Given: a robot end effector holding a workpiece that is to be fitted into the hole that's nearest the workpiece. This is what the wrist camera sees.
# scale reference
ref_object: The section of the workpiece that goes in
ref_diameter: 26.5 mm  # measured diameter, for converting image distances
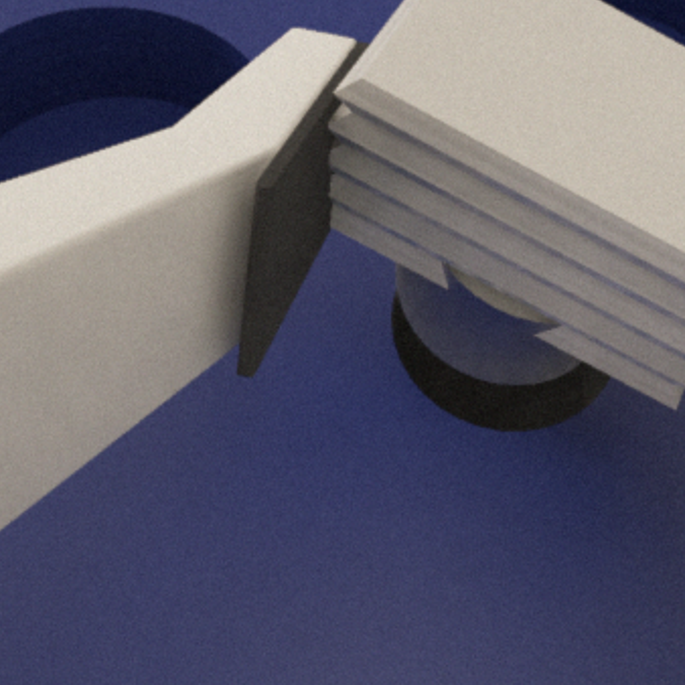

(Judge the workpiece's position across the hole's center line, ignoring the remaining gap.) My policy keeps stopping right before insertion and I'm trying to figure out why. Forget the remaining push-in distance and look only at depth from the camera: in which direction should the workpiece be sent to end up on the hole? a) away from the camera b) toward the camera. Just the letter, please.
a
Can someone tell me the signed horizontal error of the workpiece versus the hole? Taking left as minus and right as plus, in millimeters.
-2.7 mm
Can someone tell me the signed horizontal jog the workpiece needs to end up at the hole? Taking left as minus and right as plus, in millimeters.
+2.7 mm
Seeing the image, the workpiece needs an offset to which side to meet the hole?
The right
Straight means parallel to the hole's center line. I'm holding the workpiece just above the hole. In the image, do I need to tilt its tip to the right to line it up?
Yes
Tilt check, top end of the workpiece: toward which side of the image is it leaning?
Right
